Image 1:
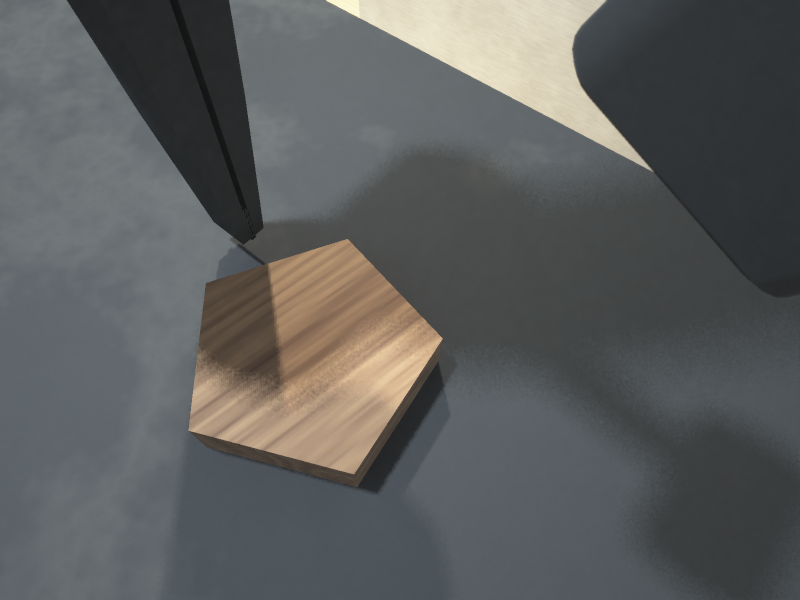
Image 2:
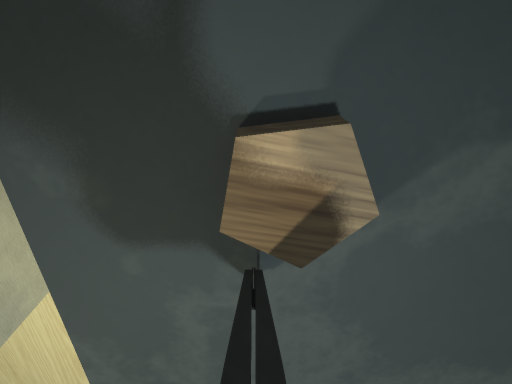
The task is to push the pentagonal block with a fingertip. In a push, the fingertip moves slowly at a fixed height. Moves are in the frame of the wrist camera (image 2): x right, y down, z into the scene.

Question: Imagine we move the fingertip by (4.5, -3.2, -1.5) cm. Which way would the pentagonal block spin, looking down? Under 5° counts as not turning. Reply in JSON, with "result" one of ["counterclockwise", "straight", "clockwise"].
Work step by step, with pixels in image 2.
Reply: The push goes from (253, 277) to (337, 227).
In image 2, it goes mostly right.
The center of mass is at (294, 192).
The push's line passes below the center of mass.
Pushing right, below the center of mass, turns it counterclockwise.
Answer: {"result": "counterclockwise"}
